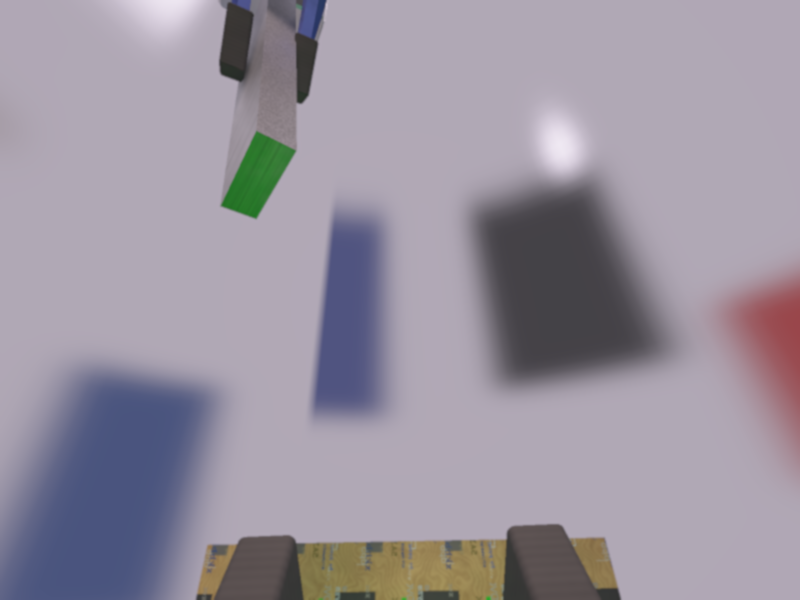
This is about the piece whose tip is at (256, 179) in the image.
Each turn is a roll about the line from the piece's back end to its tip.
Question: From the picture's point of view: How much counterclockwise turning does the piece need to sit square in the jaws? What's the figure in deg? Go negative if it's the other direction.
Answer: 11
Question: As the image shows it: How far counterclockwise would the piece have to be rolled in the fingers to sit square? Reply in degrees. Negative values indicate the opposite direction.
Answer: 11
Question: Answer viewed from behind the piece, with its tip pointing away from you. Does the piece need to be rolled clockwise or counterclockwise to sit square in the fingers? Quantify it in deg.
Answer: 11° clockwise
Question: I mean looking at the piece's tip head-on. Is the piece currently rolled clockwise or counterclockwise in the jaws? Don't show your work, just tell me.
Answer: Clockwise
